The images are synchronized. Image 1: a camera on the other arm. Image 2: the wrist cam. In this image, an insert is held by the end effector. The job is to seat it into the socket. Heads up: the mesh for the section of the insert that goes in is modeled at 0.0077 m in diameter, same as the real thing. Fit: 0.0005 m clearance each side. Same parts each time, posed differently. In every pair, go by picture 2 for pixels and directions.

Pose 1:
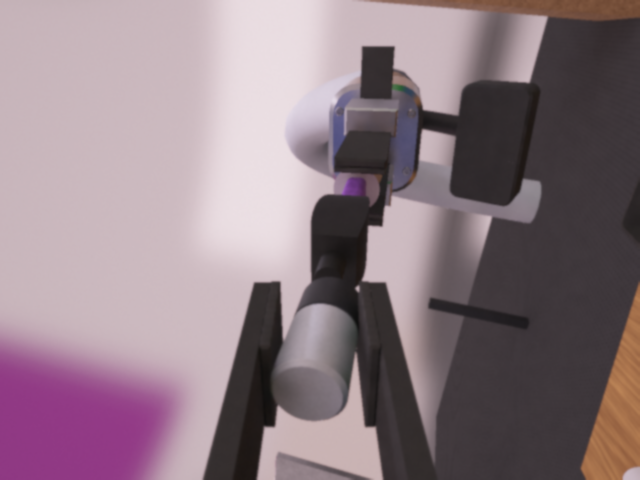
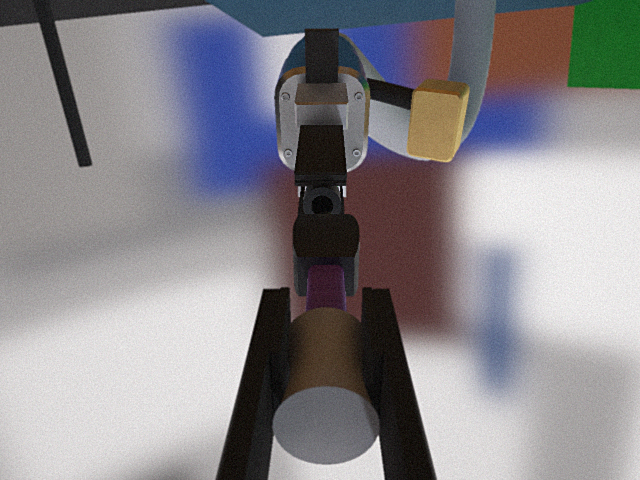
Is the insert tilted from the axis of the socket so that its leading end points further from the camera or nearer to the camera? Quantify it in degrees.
0 degrees

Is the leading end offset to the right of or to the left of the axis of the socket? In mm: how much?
1.6 mm right

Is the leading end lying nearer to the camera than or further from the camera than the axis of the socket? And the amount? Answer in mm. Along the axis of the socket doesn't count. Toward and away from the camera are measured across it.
2.5 mm further
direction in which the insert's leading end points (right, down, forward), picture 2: [0.01, -0.42, 0.91]

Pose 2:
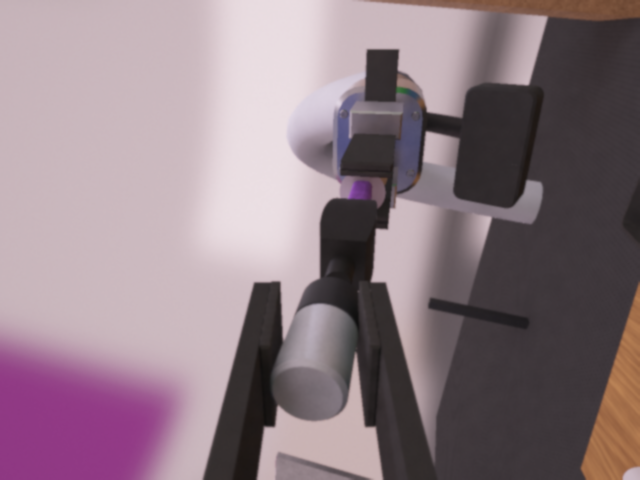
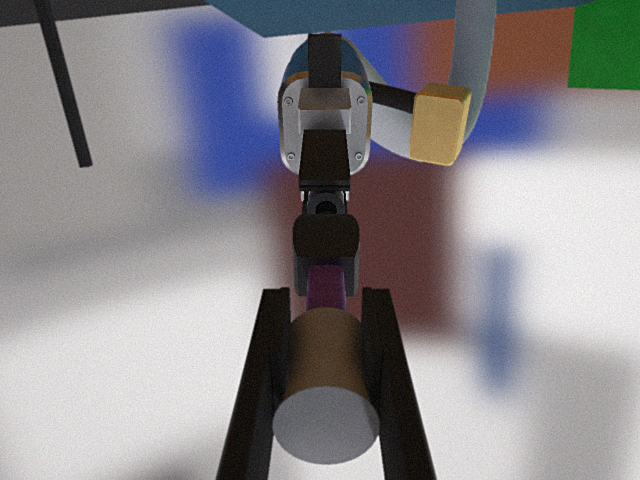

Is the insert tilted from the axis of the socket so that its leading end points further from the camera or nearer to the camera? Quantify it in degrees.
0 degrees

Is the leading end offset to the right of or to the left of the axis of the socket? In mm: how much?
0.0 mm

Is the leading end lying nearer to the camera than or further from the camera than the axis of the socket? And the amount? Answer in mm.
0.0 mm
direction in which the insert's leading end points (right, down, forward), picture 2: [0.01, -0.42, 0.91]

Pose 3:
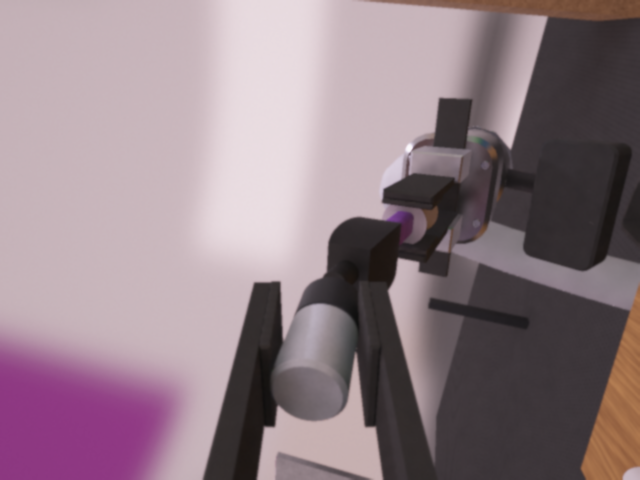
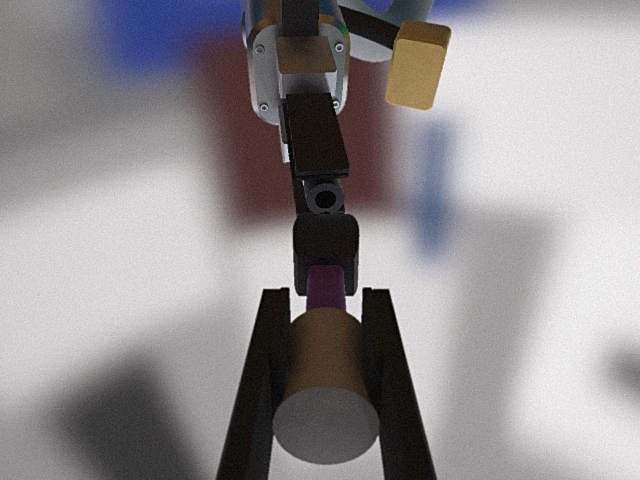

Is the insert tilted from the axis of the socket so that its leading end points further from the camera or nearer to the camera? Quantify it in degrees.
17 degrees further

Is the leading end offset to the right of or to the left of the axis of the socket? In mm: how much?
1.8 mm left

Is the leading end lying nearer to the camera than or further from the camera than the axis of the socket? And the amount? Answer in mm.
1.0 mm further
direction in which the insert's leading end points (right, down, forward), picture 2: [0.01, -0.42, 0.91]

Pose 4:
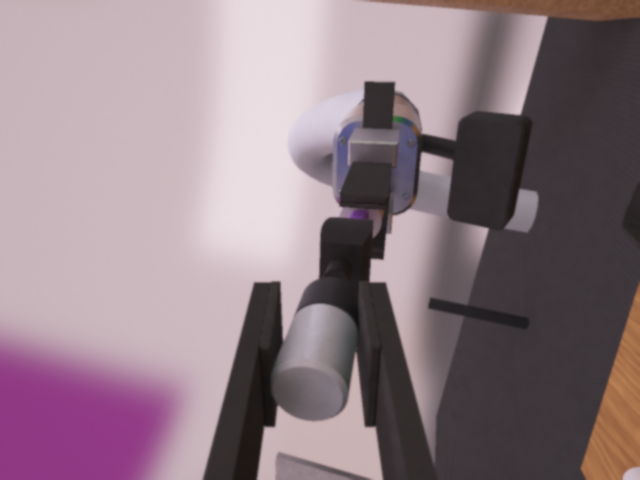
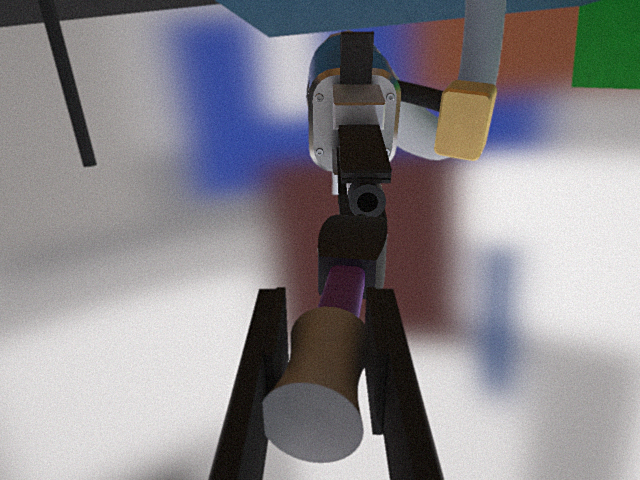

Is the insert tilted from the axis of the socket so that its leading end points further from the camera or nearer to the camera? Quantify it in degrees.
3 degrees further

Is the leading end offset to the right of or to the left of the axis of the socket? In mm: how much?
4.4 mm left

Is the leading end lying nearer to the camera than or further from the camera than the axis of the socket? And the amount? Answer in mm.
0.6 mm further
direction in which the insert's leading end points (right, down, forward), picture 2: [0.17, -0.40, 0.90]

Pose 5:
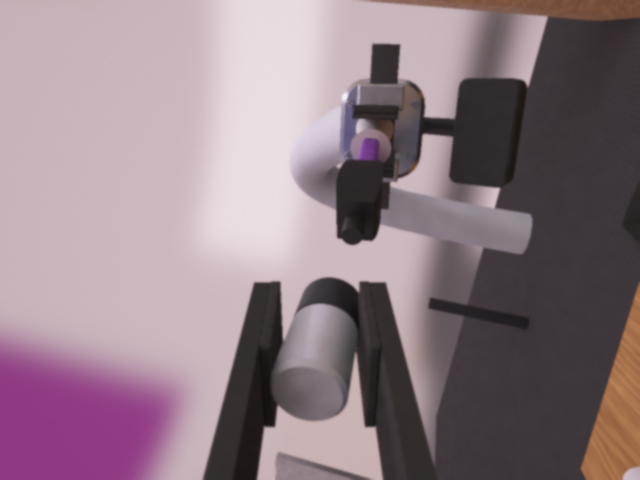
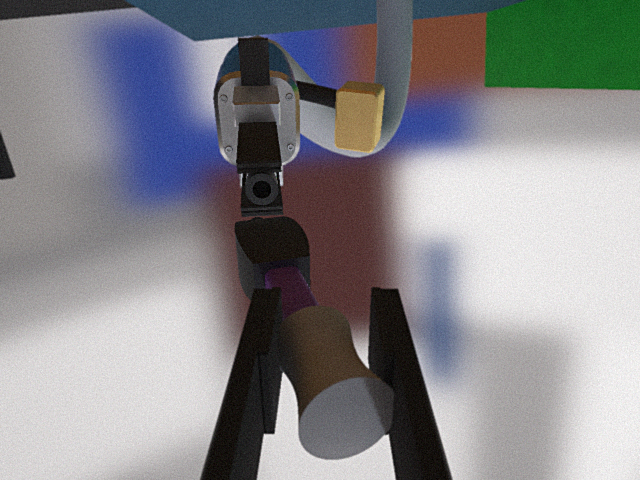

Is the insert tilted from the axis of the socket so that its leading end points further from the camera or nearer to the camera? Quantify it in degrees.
1 degree further

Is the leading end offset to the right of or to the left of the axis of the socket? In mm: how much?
2.2 mm left
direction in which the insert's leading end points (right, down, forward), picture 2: [-0.29, -0.39, 0.87]

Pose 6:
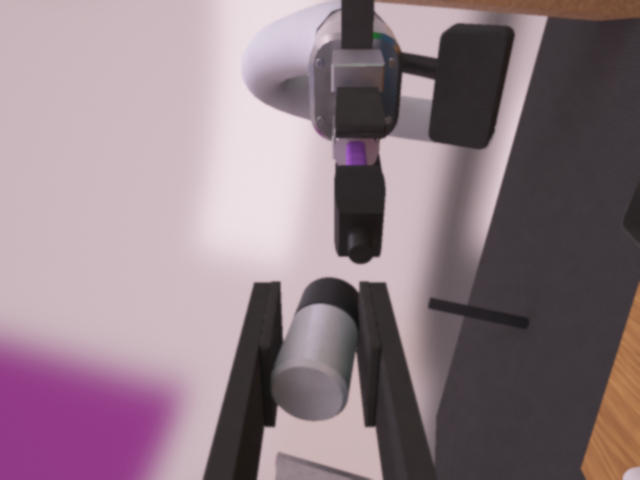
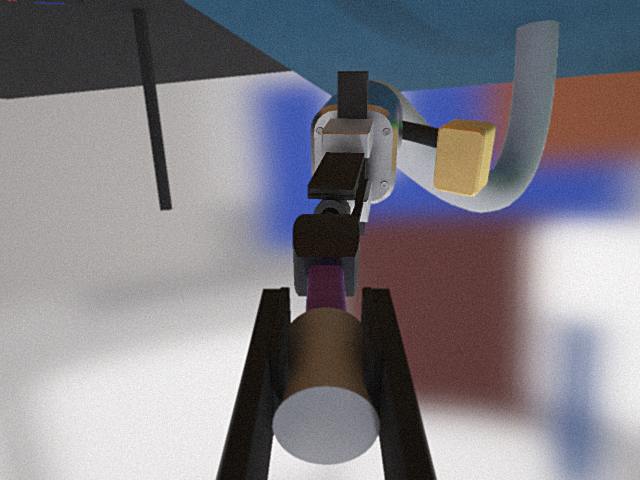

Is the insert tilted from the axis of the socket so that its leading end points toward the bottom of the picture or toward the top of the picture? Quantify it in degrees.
7 degrees up

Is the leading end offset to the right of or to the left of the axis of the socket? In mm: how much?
1.9 mm right

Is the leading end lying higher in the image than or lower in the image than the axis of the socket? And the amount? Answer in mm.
5.0 mm higher
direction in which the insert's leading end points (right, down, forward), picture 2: [0.01, -0.42, 0.91]
